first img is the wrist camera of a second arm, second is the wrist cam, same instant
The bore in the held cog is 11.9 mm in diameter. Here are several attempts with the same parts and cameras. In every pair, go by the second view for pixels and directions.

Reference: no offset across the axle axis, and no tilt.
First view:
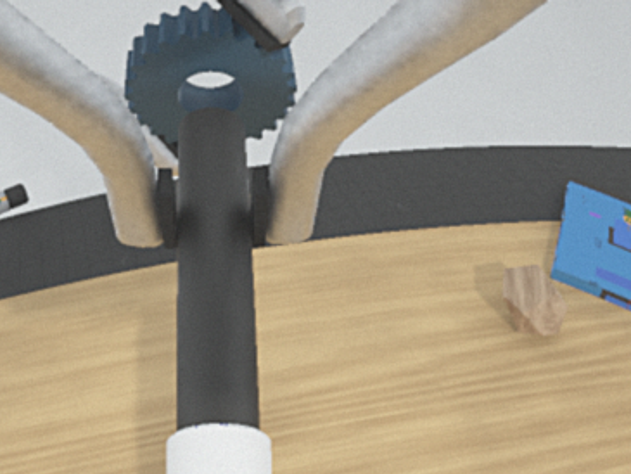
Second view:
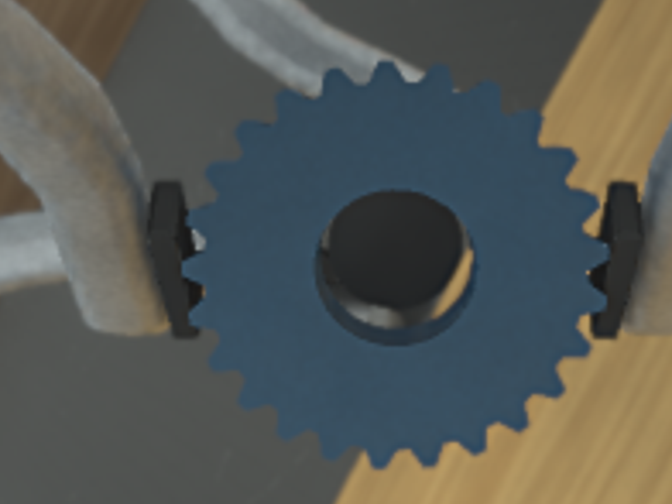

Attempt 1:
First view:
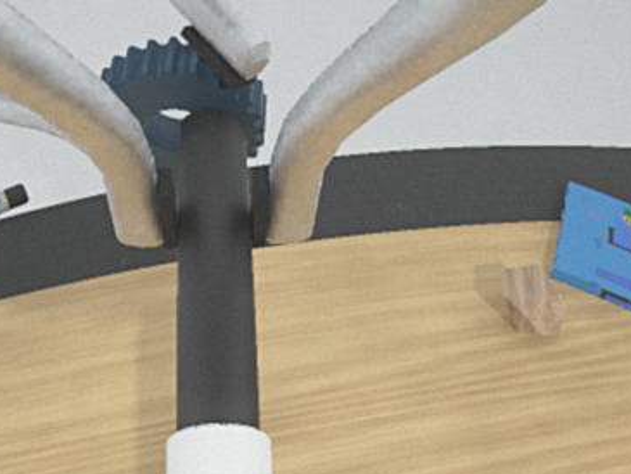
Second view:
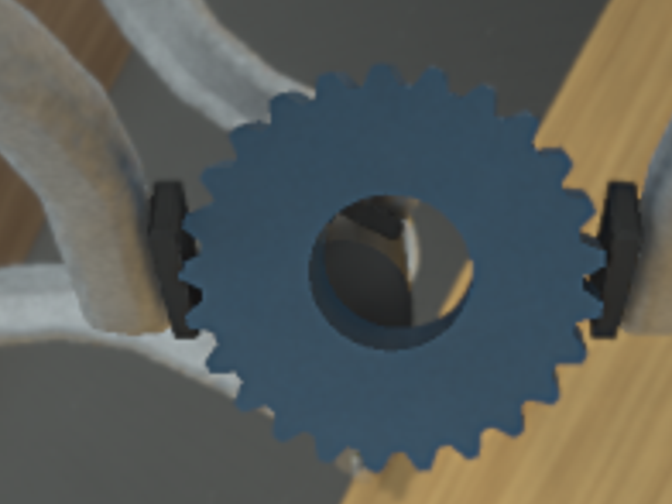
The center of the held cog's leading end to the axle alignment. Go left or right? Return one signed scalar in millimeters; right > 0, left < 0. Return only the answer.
-5
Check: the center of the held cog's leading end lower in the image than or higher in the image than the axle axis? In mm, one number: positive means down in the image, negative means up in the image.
-5
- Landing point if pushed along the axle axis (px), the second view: [398, 255]

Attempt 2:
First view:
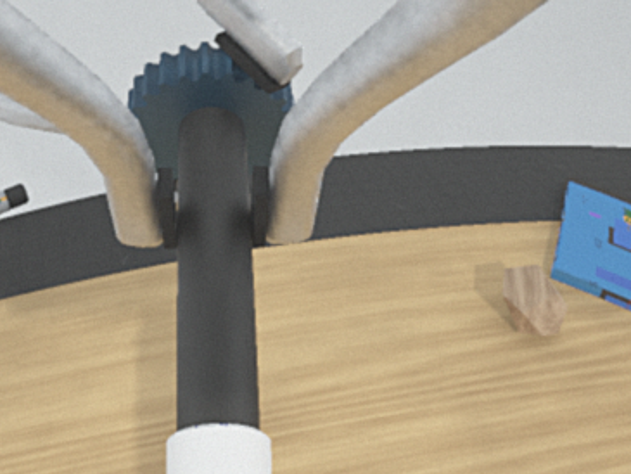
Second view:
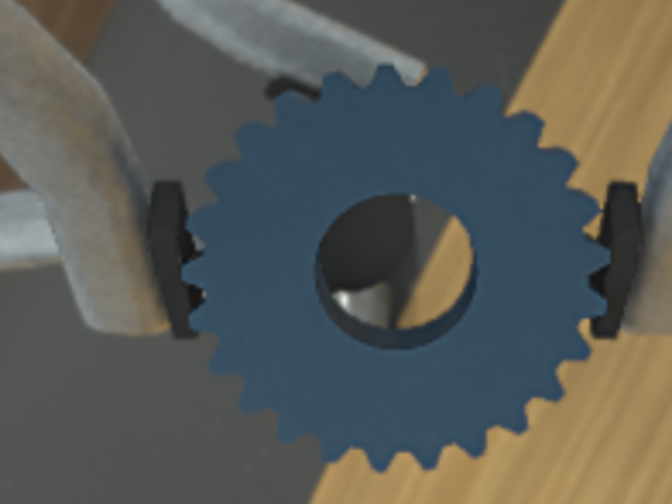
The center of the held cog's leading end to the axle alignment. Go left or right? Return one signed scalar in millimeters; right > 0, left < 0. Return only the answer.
-4
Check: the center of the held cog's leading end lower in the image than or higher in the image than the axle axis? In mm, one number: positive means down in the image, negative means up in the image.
2
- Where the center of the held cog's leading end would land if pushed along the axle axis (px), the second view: [395, 251]
